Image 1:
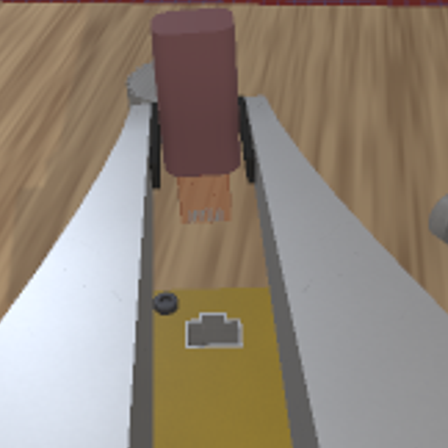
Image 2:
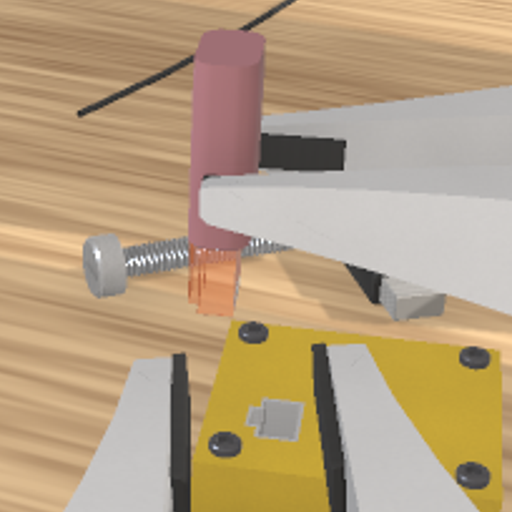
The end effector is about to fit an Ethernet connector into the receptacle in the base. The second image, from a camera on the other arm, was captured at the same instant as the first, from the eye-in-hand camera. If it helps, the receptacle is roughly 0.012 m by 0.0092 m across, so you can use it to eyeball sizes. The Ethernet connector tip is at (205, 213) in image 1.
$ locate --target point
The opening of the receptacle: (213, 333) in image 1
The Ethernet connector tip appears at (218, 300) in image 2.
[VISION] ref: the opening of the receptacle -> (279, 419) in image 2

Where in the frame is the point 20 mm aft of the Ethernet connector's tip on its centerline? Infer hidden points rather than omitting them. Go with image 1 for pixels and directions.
(200, 143)
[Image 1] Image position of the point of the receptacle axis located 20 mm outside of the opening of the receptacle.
(208, 271)
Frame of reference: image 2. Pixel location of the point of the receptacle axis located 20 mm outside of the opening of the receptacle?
(286, 333)
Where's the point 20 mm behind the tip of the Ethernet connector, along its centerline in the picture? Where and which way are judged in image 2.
(223, 205)
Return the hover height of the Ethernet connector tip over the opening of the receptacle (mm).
25.8
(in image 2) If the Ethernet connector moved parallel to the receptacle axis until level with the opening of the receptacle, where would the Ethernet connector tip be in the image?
(213, 412)
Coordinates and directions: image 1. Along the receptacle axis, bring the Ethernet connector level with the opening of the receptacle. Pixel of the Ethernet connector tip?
(211, 292)
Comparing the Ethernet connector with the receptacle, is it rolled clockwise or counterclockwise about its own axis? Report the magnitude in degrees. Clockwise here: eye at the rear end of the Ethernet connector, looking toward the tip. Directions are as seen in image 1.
1.8° counterclockwise
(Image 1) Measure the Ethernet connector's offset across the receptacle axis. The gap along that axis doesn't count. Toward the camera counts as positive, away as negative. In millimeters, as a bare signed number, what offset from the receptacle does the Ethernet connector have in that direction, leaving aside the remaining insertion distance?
-13.1
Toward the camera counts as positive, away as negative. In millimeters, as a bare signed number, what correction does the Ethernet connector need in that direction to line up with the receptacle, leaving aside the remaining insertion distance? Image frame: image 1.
13.1
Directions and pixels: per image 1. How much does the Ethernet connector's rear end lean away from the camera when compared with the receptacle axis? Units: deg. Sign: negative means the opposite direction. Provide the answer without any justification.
0.0
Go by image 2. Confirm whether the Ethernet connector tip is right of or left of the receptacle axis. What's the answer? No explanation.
left
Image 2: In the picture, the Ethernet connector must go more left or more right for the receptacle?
More right
